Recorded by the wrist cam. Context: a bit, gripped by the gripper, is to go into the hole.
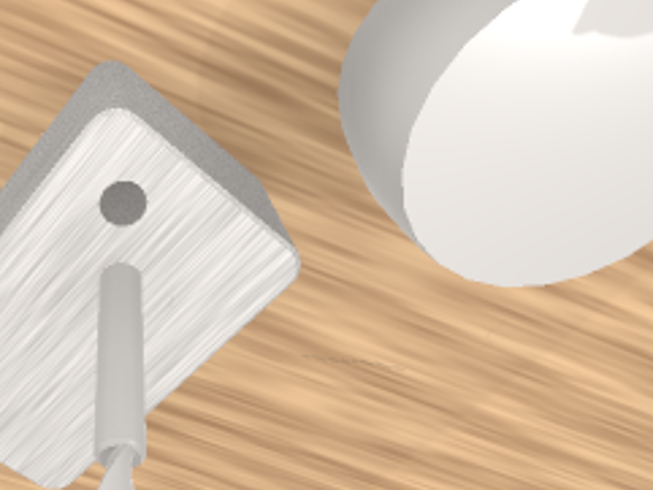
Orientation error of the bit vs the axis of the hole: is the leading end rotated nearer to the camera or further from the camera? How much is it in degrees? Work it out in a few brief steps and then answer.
If it were straight, the bit would be seen about 27° from end-on
It's seen about 40° from end-on
Its back end leans 40 - 27 = 13° further from the camera, so its leading end points nearer to the camera
=> 13° nearer

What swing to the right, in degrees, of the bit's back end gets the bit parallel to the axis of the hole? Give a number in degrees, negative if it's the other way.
3

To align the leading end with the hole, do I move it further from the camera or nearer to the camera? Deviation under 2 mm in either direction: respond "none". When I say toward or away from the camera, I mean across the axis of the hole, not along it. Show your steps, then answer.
Leading end at (120, 277), hole at (123, 203)
Gap along the axis ≈ 1.9 mm
Pushed straight in, it lands at (120, 271)
Its miss has a component of 66.7 px further from the camera
Scale that way ≈ 6.16 px/mm
Offset = 66.7 / 6.16 = 10.8 mm
=> Nearer
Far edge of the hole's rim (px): (124, 226)
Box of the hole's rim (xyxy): [99, 180, 147, 226]
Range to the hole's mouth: 11.0 cm
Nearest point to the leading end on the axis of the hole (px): (123, 208)
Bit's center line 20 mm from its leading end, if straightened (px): (125, 347)
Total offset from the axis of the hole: 10.9 mm
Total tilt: 13°
